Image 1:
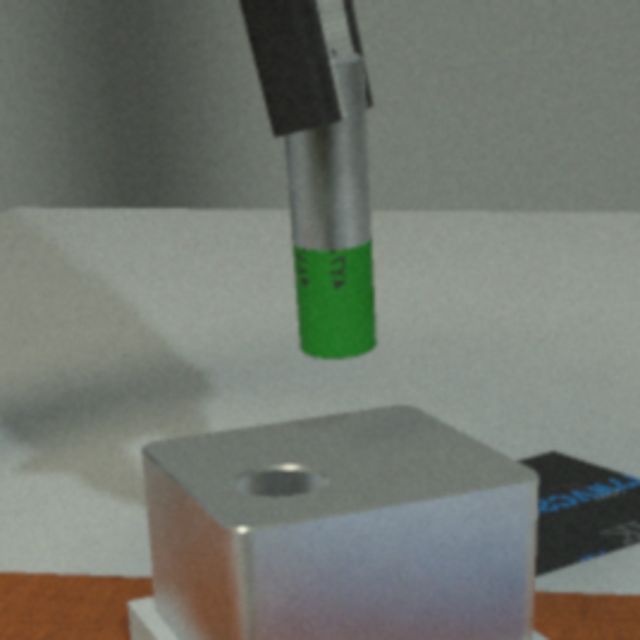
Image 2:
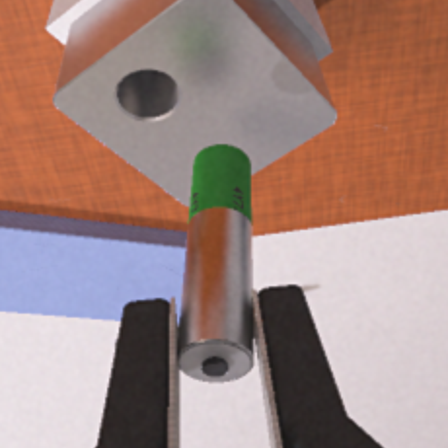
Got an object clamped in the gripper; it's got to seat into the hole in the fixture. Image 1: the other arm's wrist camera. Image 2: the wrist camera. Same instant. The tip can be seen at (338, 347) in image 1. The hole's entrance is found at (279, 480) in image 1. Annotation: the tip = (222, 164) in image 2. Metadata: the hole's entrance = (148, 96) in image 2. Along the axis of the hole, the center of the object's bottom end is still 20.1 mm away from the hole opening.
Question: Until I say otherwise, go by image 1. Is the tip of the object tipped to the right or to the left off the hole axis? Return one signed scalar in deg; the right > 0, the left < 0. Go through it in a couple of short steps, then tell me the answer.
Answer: Tip at (338, 347)
30 mm back along its center line: (328, 181)
If it were straight, that would be at (333, 177)
The difference has a component of 5.7 px to the left
At about 5.7 px/mm, that's 5.7 / 5.7 = 1.0 mm
Its rear end leans asin(1.0 / 30) = 2° that way, so its tip points to the right
Answer: 2
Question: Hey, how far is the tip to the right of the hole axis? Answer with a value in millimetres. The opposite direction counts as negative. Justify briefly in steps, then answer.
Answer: Tip at (338, 347), hole at (279, 480)
Gap along the axis ≈ 20.1 mm
Pushed straight in, it lands at (341, 452)
Its miss has a component of 62.5 px to the right
Scale that way ≈ 5.37 px/mm
Offset = 62.5 / 5.37 = 11.6 mm
Answer: 11.6
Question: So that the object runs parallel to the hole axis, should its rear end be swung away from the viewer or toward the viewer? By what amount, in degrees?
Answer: 6 degrees away
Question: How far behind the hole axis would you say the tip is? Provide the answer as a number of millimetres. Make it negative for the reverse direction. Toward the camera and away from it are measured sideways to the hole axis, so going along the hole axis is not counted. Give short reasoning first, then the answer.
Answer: Image 1: tip at (338, 347), hole at (279, 480)
Image 2: tip at (222, 164), hole at (148, 96)
Let g be the gap along the axis, d the offset away from image 1's camera, and s the offset to the right in image 1
s ≈ 11.6 mm
In image 1 it looks 23.8 mm out along the axis: 0.95 g + 0.32 d - 0.01 s = 23.8
In image 2 it looks 18.7 mm across the axis (right is positive): 0.93 d + 0.37 s = 18.7
Solving: g = 20.0 mm, d = 15.5 mm
Answer: 15.5
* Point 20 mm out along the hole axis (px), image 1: (274, 371)
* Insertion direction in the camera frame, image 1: [0.03, 0.90, 0.43]
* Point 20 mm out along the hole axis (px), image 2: (146, 148)
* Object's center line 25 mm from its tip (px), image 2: (219, 248)
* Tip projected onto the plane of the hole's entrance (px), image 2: (216, 111)
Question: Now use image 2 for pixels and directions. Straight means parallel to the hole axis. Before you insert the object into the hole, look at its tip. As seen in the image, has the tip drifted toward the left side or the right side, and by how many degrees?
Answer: The right side, 6 degrees
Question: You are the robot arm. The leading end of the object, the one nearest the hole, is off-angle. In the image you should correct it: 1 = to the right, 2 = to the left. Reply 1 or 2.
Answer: 2
